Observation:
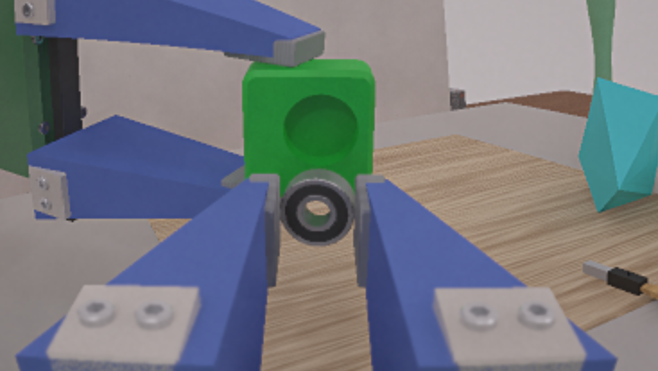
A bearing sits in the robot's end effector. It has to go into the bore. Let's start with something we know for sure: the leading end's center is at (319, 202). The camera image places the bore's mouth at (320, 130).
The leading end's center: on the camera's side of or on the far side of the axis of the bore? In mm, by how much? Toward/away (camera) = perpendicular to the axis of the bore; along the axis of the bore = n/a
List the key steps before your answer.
Leading end at (319, 202), bore at (320, 130)
Gap along the axis ≈ 8.2 mm
Pushed straight in, it lands at (319, 190)
Its miss has a component of 60.1 px away from the camera
Scale that way ≈ 3.35 px/mm
Offset = 60.1 / 3.35 = 17.9 mm
Answer: 17.9 mm to the far side
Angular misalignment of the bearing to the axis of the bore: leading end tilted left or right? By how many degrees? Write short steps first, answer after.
Leading end at (319, 202)
10 mm back along its center line: (315, 218)
If it were straight, that would be at (319, 218)
The difference has a component of 4.5 px left
At about 3.87 px/mm, that's 4.5 / 3.87 = 1.2 mm
Its tail end leans asin(1.2 / 10) = 7° that way, so its leading end points right
Answer: 7 degrees right
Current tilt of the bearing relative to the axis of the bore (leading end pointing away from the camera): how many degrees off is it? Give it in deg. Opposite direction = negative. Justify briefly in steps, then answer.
Leading end at (319, 202)
10 mm back along its center line: (315, 218)
If it were straight, that would be at (319, 218)
The difference has a component of 0.1 px towards the camera
At about 3.48 px/mm, that's 0.1 / 3.48 = 0.0 mm
Its tail end leans asin(0.0 / 10) = 0° that way
Answer: 0
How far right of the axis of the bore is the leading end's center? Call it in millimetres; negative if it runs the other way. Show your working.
Leading end at (319, 202), bore at (320, 130)
Gap along the axis ≈ 8.2 mm
Pushed straight in, it lands at (319, 190)
Its miss has a component of 1.3 px left
Scale that way ≈ 3.59 px/mm
Offset = 1.3 / 3.59 = 0.4 mm
Answer: -0.4
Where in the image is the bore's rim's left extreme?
(283, 130)
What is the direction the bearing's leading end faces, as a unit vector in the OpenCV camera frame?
[0.11, -0.44, 0.89]
